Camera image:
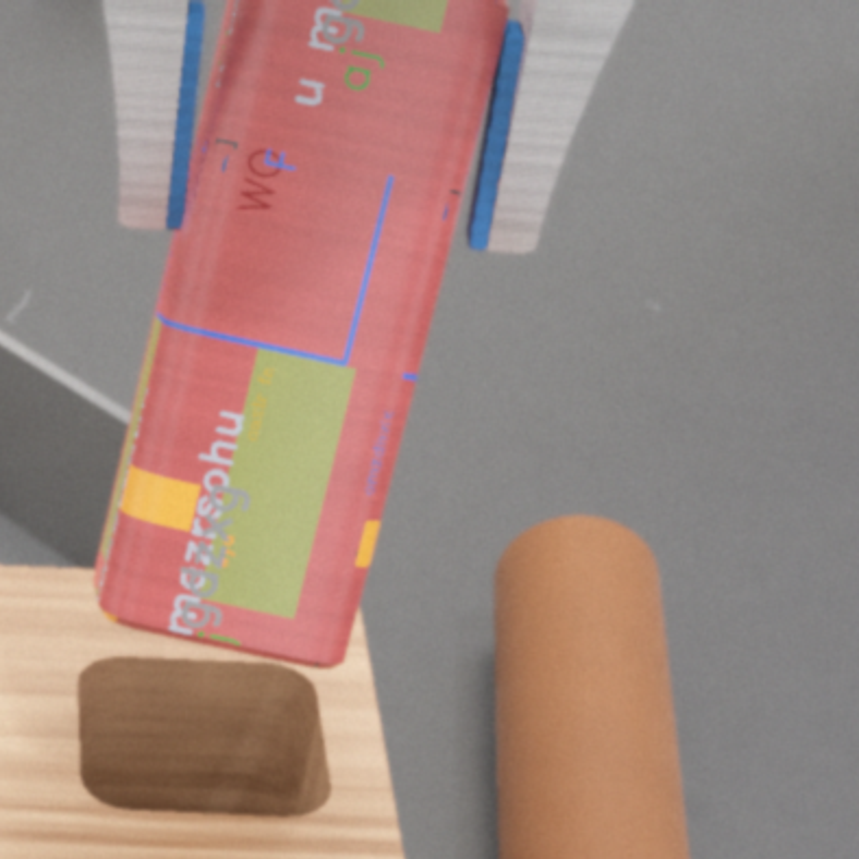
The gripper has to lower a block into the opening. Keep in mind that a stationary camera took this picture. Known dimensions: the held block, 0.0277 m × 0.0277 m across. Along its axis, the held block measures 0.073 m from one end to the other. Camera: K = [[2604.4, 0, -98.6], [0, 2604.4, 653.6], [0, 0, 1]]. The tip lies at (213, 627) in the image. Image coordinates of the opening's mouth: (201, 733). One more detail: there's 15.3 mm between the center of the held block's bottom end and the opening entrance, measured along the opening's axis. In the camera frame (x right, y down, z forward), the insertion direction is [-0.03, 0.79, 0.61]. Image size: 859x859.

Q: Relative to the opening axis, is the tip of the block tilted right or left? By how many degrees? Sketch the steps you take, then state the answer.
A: Tip at (213, 627)
50 mm back along its center line: (319, 188)
If it were straight, that would be at (261, 232)
The difference has a component of 54.3 px right
At about 9.56 px/mm, that's 54.3 / 9.56 = 5.7 mm
Its top leans asin(5.7 / 50) = 7° that way, so its tip points left
=> 7 degrees left

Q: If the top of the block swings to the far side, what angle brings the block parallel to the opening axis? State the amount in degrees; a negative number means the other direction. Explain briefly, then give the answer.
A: If it were straight, the block would be seen about 54° from end-on
It's seen about 81° from end-on
Its top leans 81 - 54 = 27° to the far side, so its tip points to the near side
=> -27

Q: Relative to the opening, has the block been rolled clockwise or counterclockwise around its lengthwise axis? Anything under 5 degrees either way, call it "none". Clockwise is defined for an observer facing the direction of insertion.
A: none

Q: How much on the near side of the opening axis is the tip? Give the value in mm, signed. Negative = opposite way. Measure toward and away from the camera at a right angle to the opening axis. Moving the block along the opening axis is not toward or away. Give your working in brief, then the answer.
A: Tip at (213, 627), opening at (201, 733)
Gap along the axis ≈ 15.3 mm
Pushed straight in, it lands at (200, 732)
Its miss has a component of 1.4 px to the far side
Scale that way ≈ 5.34 px/mm
Offset = 1.4 / 5.34 = 0.3 mm
=> -0.3
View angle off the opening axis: 51 degrees
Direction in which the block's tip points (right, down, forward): [-0.21, 0.96, 0.20]
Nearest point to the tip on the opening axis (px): (214, 628)
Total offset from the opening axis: 0.3 mm
